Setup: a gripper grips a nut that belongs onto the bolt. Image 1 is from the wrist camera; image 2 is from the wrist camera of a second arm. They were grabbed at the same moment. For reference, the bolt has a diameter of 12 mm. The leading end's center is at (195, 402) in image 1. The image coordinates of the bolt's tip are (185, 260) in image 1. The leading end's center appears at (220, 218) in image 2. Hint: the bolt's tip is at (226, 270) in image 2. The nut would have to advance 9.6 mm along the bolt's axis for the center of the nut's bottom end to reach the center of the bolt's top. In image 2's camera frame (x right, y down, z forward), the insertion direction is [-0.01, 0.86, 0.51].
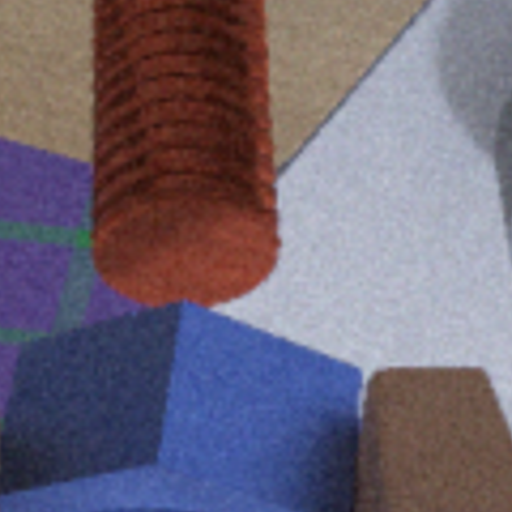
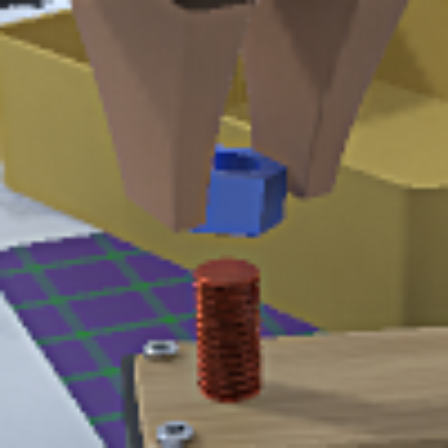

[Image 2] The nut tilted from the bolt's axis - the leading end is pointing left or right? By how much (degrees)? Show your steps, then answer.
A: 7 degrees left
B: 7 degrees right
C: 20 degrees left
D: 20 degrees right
Leading end at (220, 218)
10 mm back along its center line: (225, 162)
If it were straight, that would be at (218, 163)
The difference has a component of 7.2 px right
At about 5.82 px/mm, that's 7.2 / 5.82 = 1.2 mm
Its tail end leans asin(1.2 / 10) = 7° that way, so its leading end points left
So: A
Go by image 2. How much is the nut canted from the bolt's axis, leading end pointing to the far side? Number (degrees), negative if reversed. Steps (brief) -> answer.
If it were straight, the nut would be seen about 68° from end-on
It's seen about 73° from end-on
Its tail end leans 73 - 68 = 5° to the far side, so its leading end points to the near side
So: -5
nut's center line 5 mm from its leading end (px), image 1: (184, 478)
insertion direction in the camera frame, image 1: [-0.02, -0.81, 0.58]
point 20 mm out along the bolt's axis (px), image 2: (223, 162)
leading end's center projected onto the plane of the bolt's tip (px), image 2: (222, 269)
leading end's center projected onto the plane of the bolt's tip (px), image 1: (191, 268)
